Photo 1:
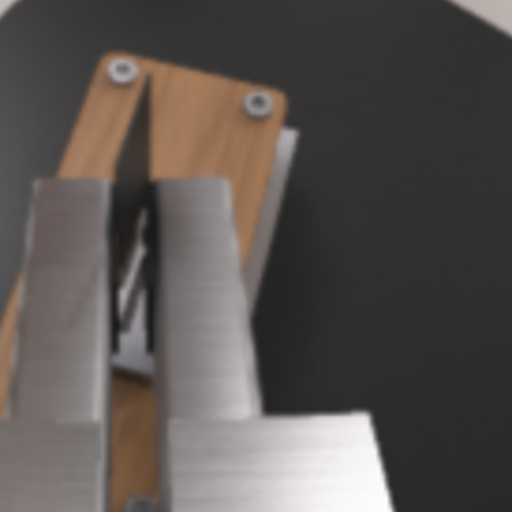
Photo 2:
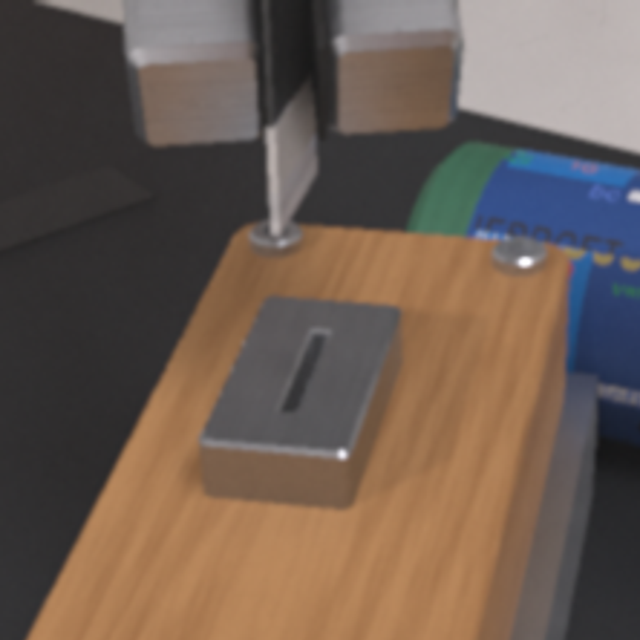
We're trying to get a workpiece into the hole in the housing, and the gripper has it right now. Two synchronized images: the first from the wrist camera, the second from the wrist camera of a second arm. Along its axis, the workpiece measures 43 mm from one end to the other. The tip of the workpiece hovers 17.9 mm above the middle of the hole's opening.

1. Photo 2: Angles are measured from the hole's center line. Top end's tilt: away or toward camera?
away
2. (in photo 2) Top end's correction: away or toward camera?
toward
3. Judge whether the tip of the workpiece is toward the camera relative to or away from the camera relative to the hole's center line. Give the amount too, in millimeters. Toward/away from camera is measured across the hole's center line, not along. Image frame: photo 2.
0.2 mm toward
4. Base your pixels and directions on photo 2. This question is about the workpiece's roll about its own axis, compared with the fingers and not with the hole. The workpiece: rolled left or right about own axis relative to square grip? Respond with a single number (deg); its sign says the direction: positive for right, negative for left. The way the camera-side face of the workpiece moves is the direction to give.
-17.7
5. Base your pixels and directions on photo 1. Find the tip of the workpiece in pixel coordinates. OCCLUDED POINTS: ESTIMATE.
[136, 249]
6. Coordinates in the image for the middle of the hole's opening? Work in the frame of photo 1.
[135, 293]
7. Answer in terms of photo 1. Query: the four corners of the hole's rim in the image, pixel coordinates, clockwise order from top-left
[142, 255], [151, 257], [127, 332], [118, 330]
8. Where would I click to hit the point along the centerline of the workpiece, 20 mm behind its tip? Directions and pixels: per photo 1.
[134, 197]
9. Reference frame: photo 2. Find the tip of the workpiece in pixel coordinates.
[294, 203]
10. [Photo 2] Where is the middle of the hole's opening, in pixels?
[304, 369]
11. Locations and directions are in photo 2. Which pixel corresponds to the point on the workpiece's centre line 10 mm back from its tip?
[290, 97]
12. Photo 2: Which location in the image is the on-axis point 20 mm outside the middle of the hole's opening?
[294, 180]
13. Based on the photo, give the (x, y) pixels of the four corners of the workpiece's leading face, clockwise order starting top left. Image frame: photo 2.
[308, 172], [316, 172], [280, 235], [271, 235]
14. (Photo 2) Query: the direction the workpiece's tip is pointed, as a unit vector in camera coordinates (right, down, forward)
[0.01, 0.79, 0.61]
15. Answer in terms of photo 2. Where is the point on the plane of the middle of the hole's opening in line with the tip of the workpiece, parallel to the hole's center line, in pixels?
[304, 370]
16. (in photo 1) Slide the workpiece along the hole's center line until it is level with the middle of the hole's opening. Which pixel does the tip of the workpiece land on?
[135, 292]
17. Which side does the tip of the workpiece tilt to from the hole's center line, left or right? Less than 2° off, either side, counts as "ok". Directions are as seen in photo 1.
ok
